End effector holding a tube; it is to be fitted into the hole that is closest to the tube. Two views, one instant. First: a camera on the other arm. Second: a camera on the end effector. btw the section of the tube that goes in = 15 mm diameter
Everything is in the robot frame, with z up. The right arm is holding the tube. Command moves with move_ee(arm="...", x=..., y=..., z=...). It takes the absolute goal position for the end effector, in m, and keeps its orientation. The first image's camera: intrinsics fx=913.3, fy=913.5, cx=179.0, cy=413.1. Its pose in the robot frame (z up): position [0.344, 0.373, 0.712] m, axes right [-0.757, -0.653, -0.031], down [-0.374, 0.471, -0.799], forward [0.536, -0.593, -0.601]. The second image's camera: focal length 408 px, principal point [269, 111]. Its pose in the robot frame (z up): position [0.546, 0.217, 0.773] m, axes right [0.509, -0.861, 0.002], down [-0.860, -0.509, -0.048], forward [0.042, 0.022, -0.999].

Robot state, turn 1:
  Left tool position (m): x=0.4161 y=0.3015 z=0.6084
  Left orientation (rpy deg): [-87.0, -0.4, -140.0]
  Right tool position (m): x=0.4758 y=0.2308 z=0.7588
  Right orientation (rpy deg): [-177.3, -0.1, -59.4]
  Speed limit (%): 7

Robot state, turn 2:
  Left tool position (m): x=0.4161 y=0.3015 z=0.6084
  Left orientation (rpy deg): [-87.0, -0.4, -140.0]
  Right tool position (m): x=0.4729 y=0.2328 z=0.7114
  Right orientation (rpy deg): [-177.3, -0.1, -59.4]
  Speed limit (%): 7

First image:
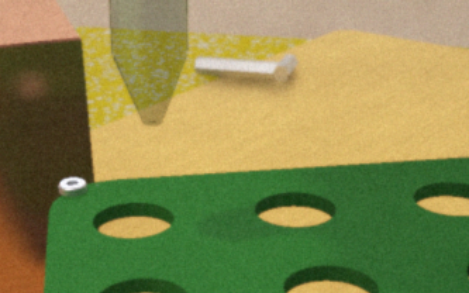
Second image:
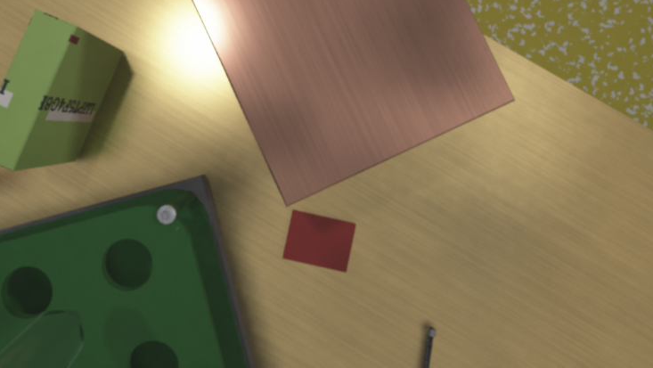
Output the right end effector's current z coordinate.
0.7114 m
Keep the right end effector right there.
move_ee(arm="right", x=0.4729, y=0.2328, z=0.7114)
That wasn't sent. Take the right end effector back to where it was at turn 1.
move_ee(arm="right", x=0.4758, y=0.2308, z=0.7588)
